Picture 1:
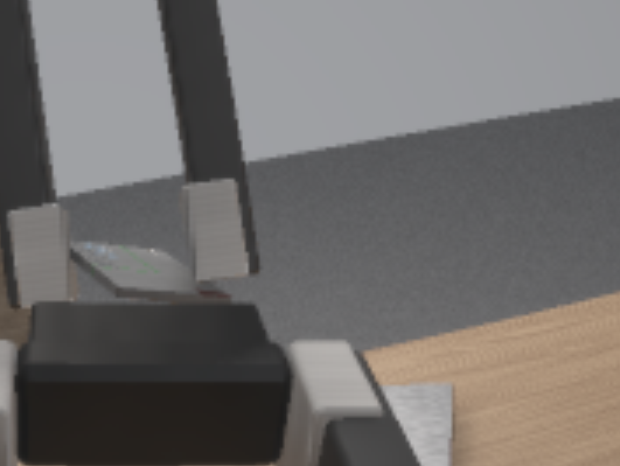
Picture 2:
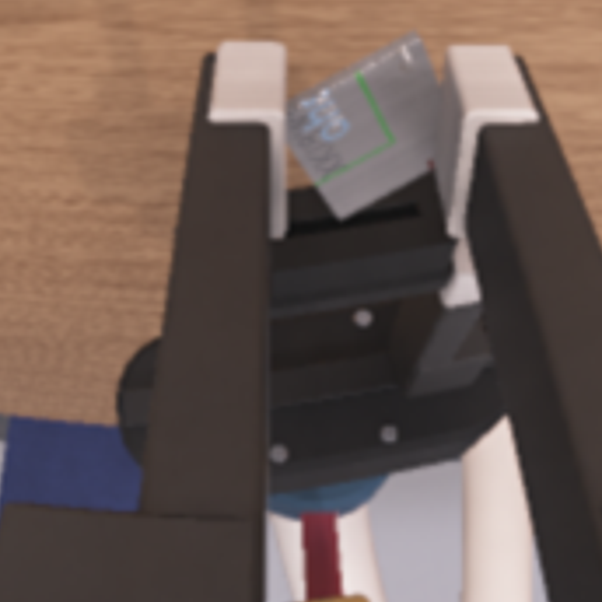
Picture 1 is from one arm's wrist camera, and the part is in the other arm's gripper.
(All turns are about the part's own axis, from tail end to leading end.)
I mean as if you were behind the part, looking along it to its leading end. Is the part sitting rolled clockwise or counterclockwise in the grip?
Counterclockwise
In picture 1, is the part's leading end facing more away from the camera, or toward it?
Toward
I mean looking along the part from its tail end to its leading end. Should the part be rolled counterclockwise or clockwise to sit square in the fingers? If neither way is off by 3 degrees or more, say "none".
Clockwise
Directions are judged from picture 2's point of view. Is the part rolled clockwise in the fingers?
No
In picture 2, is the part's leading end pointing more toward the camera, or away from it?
Away
